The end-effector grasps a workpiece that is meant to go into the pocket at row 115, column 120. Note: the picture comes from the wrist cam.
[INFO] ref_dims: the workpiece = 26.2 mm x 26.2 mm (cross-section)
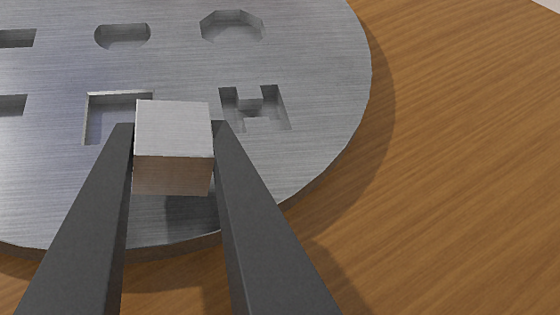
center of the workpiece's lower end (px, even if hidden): [169, 166]
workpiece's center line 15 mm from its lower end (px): [172, 138]
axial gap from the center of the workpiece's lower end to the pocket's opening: 10.2 mm
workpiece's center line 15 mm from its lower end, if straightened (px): [168, 140]
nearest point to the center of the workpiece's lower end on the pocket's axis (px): [117, 99]
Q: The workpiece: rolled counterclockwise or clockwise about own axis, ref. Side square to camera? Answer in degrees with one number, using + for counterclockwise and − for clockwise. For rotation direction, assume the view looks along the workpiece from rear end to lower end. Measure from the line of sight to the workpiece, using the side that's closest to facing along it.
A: 6
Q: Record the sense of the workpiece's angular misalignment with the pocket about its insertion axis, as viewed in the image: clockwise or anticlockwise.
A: clockwise
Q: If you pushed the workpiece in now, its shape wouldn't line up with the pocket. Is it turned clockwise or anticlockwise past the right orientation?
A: It's turned clockwise past it.
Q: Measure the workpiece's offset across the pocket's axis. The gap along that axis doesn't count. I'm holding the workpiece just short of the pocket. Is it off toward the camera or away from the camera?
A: It's off toward the camera.
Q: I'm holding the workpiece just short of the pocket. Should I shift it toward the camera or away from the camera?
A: I should shift it away from the camera.
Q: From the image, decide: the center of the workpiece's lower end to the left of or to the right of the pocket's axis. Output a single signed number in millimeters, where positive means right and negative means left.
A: 17.7
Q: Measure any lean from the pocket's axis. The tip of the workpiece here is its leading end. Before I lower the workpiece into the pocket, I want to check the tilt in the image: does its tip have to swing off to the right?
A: Yes
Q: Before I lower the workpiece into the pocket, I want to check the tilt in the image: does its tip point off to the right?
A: No
